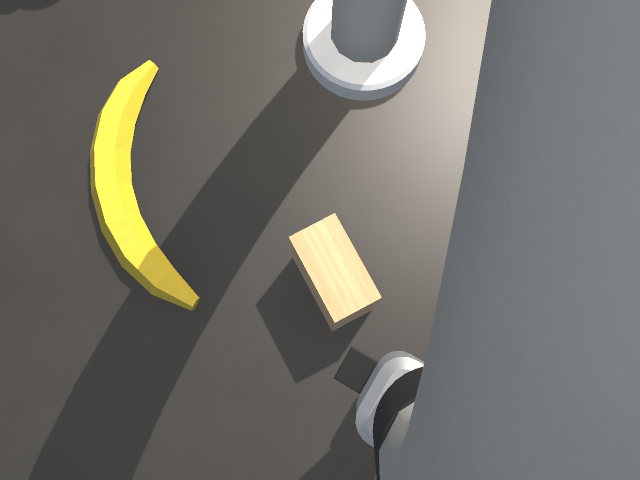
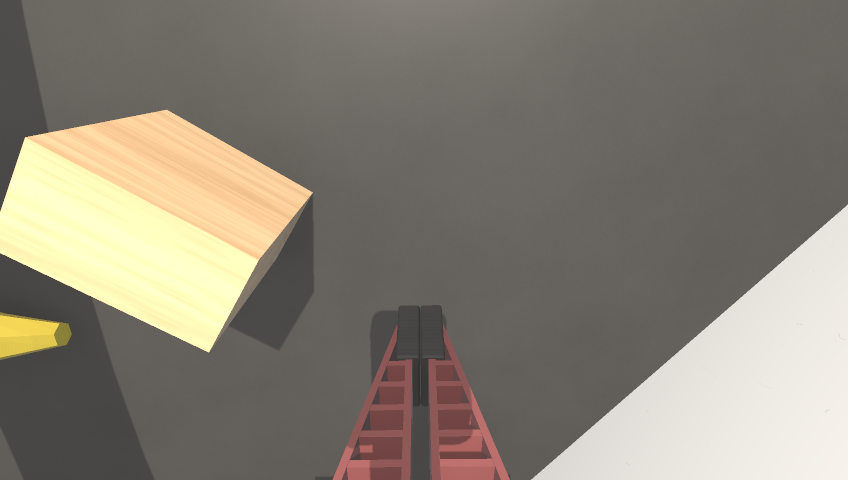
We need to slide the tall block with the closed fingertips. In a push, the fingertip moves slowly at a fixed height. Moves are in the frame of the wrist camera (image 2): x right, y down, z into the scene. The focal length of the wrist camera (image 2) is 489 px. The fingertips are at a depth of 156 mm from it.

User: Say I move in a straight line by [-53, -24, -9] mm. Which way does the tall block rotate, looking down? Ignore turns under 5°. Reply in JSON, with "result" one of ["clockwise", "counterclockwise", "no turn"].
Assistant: {"result": "no turn"}

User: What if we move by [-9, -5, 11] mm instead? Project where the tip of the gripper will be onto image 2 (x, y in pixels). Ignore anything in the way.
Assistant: [393, 307]

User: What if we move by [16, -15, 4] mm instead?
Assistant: [469, 281]

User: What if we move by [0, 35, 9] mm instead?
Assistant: [420, 425]

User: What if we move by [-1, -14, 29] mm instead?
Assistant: [418, 276]

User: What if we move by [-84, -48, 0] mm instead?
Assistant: [157, 178]

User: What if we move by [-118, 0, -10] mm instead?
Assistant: [27, 334]
